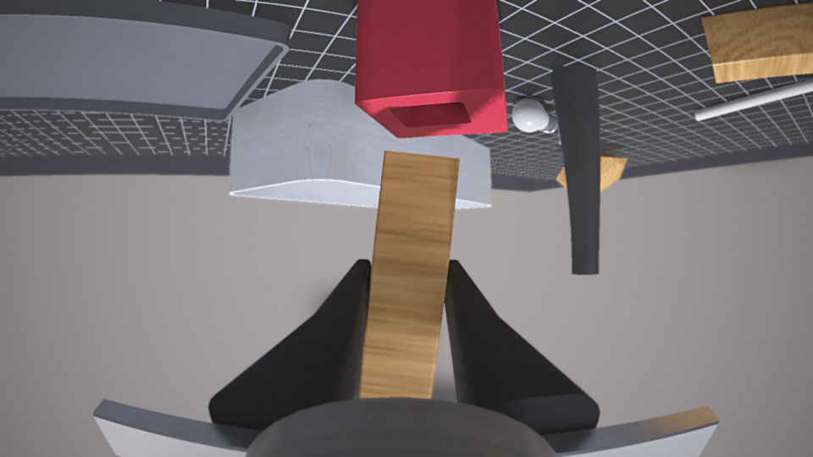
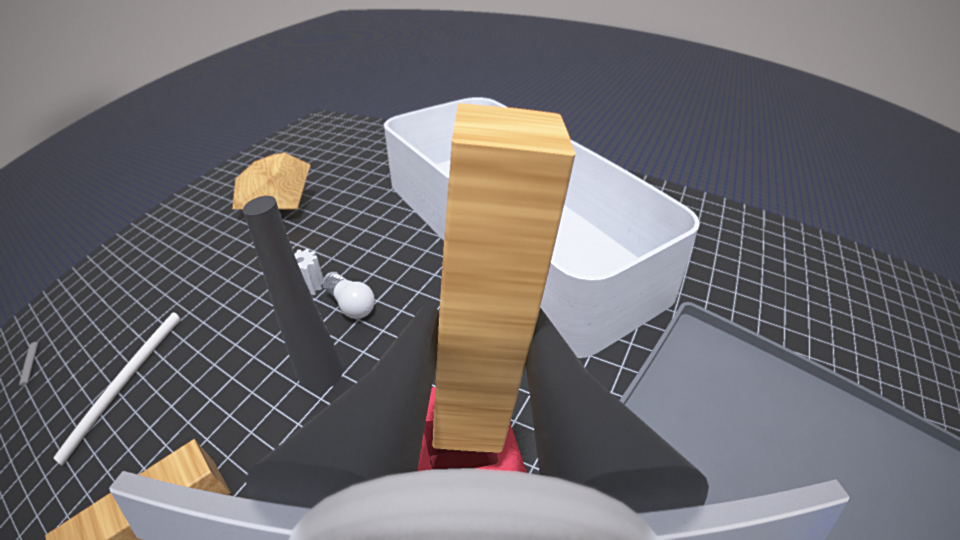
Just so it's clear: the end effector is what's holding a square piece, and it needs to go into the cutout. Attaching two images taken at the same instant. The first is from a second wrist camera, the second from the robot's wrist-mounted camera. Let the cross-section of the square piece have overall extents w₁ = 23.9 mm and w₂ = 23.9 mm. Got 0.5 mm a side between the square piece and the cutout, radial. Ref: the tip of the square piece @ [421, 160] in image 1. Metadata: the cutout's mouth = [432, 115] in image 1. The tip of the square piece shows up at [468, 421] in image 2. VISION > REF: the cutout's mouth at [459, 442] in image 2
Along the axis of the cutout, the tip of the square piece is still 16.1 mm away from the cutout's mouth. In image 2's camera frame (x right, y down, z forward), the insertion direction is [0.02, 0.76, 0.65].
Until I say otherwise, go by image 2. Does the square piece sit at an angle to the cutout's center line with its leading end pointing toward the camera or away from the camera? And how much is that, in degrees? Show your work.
Leading end at [468, 421]
50 mm back along its center line: [483, 322]
If it were straight, that would be at [461, 325]
The difference has a component of 2.3 px away from the camera
At about 2.62 px/mm, that's 2.3 / 2.62 = 0.9 mm
Its tail end leans asin(0.9 / 50) = 1° that way, so its leading end points toward the camera
So: 1 degree toward
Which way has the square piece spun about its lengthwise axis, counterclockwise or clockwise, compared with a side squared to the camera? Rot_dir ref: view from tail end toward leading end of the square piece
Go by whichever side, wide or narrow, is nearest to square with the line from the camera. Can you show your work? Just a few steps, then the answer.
Across its leading end, its midline runs from [434, 419] to [502, 423]
Square to the camera, that would run from [435, 416] to [502, 426]
So it's rolled about 5° counterclockwise
So: counterclockwise
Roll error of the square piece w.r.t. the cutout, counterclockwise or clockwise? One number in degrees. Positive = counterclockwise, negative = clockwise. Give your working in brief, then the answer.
Across its leading end, its midline runs from [434, 419] to [502, 423]
Matched to the cutout, that would run from [435, 426] to [500, 417]
So it's rolled about 14° clockwise
So: -14
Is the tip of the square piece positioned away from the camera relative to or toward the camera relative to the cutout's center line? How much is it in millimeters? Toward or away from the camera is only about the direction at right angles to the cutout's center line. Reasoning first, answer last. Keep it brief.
Image 2: leading end at [468, 421], cutout at [459, 442]
Image 1: leading end at [421, 160], cutout at [432, 115]
Let g be the gap along the axis, d the offset away from image 2's camera, and s the offset to the right in image 2
s ≈ 4.1 mm
In image 2 it looks 7.0 mm out along the axis: 0.49 g + 0.87 d - 0.02 s = 7.0
In image 1 it looks 15.1 mm out along the axis: 0.95 g + 0.3 d + 0.02 s = 15.1
Solving: g = 16.1 mm, d = -0.9 mm
So: 0.9 mm toward
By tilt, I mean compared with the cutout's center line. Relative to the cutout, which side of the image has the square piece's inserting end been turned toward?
Left
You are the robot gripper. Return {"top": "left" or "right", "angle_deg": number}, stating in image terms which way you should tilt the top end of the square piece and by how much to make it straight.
{"top": "left", "angle_deg": 7}
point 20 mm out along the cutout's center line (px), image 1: [433, 172]
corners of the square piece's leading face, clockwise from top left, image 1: [383, 150], [460, 158], [452, 169], [388, 162]
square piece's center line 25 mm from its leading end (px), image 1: [413, 233]
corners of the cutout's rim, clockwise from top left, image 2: [421, 422], [483, 409], [499, 463], [433, 477]
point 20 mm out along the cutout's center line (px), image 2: [456, 414]
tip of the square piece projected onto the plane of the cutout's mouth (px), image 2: [470, 443]
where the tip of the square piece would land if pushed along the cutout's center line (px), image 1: [420, 115]
